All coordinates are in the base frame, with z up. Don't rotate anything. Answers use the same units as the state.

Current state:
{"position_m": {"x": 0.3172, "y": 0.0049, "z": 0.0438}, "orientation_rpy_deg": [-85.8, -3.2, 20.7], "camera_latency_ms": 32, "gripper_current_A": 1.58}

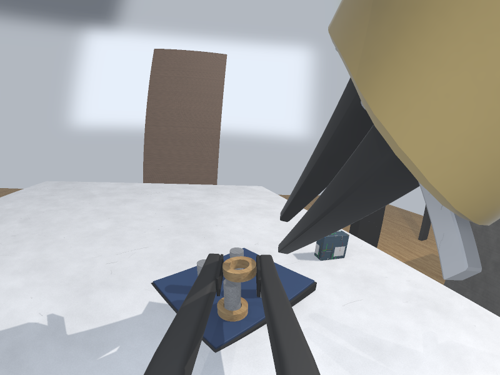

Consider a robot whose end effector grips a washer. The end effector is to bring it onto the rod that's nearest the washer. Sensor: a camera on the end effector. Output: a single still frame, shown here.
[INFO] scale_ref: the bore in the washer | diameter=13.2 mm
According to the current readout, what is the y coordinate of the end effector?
0.0049 m
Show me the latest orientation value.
[-85.8, -3.2, 20.7]
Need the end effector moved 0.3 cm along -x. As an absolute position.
{"x": 0.3142, "y": 0.0049, "z": 0.0438}
